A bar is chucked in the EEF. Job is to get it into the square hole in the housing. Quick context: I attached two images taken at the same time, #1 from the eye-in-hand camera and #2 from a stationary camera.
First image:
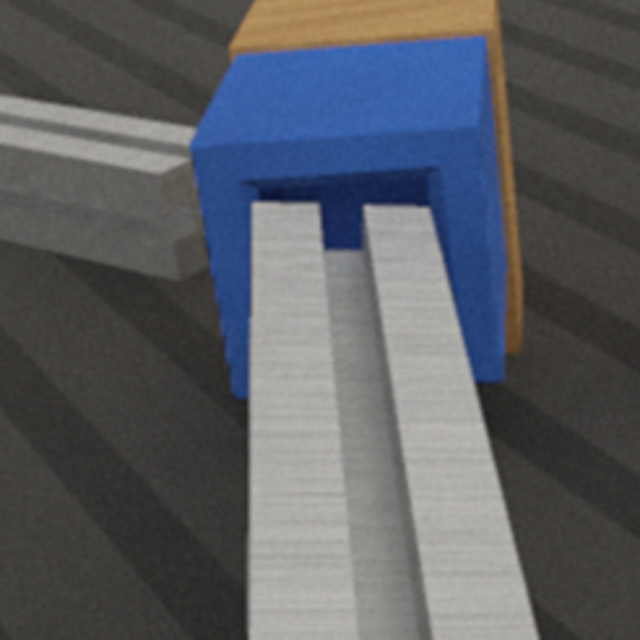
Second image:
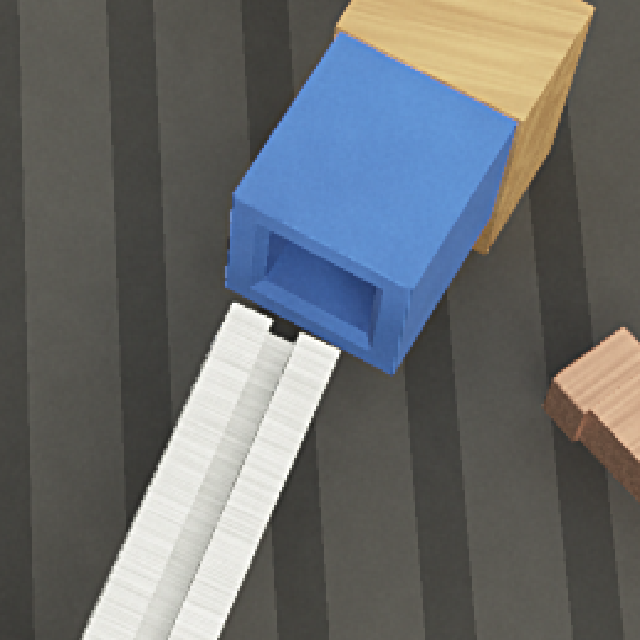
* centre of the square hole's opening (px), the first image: [351, 267]
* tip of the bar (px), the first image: [338, 286]
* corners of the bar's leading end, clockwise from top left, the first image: [252, 202], [428, 207], [419, 364], [250, 362]
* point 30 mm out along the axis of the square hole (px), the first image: [325, 377]
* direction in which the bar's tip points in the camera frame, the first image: [-0.14, -0.45, 0.88]
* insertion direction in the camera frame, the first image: [0.00, -0.46, 0.89]
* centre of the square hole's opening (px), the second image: [314, 288]
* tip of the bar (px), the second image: [274, 347]
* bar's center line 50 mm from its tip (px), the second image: [165, 597]
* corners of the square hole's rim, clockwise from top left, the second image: [265, 233], [372, 289], [361, 342], [259, 287]
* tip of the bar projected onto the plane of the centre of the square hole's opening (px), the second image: [318, 278]
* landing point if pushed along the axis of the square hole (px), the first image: [350, 235]
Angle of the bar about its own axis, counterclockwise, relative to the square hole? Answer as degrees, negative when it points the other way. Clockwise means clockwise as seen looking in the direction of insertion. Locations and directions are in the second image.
-9
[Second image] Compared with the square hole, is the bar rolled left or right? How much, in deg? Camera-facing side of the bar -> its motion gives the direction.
right, 9°
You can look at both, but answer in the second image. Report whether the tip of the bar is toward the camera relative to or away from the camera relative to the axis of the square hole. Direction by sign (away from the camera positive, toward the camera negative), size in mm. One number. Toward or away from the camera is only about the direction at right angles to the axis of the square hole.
-4
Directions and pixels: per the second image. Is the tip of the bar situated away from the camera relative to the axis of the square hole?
no
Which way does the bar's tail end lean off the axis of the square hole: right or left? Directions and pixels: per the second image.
right
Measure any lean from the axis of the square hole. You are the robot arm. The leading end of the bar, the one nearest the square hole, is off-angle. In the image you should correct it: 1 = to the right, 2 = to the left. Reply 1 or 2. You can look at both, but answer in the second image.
1
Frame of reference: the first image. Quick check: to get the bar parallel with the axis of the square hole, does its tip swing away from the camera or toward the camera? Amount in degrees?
toward, 2°
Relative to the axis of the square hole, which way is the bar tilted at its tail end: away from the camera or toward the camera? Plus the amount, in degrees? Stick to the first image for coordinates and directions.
toward, 2°
